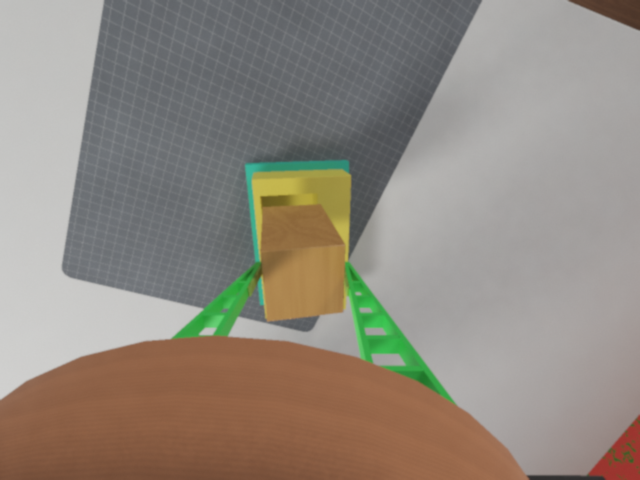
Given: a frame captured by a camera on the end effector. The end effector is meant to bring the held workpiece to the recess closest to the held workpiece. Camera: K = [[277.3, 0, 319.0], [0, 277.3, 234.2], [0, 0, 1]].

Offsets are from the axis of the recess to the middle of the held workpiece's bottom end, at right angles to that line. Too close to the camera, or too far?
Too close.
